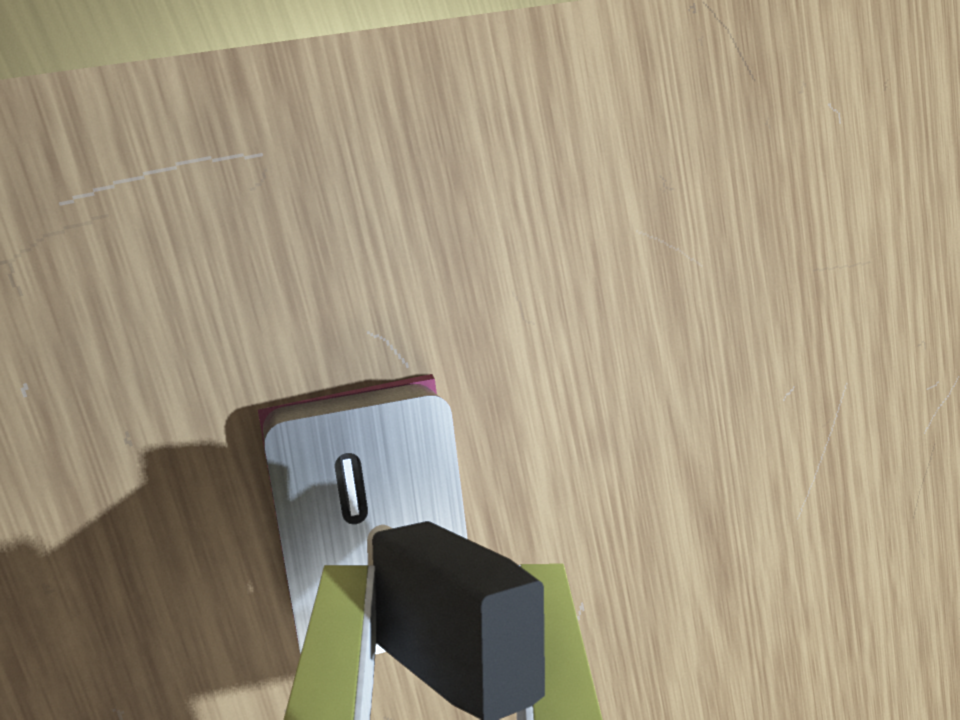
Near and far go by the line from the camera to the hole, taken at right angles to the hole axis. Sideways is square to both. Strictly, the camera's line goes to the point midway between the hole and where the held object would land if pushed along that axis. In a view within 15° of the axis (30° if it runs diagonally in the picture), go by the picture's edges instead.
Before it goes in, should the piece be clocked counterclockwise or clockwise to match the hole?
counterclockwise
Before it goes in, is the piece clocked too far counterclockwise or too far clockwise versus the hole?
clockwise
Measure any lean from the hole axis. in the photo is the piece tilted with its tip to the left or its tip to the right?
left
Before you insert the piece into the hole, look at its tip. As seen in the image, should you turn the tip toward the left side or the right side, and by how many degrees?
The right side, 18 degrees
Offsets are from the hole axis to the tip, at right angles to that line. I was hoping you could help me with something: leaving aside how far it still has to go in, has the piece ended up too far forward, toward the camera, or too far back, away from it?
back
